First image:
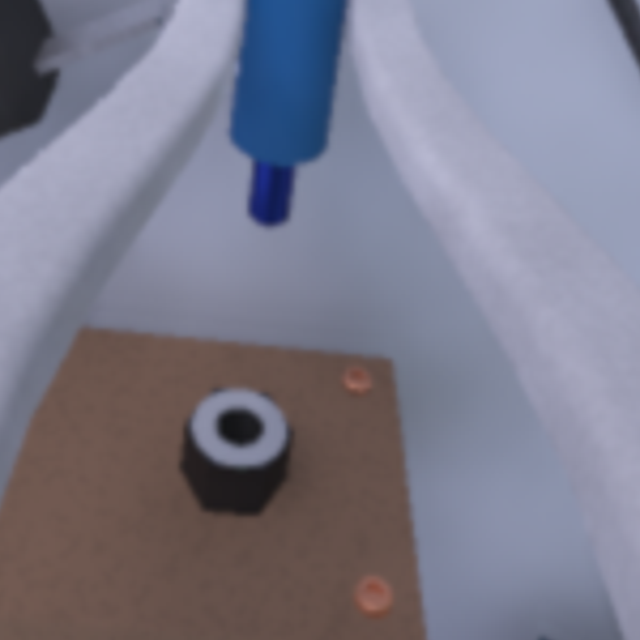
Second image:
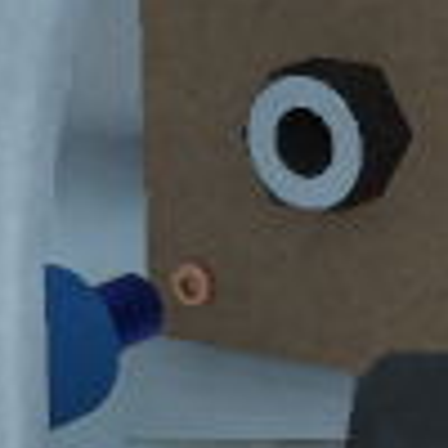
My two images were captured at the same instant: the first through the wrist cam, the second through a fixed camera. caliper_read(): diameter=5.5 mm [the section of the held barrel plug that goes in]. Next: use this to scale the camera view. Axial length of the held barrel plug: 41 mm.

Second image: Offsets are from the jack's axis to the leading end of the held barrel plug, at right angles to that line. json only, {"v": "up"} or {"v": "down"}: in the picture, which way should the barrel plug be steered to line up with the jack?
{"v": "up"}
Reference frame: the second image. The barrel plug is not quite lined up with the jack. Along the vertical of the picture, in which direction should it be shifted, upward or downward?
Upward
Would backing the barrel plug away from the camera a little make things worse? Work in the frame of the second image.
Yes
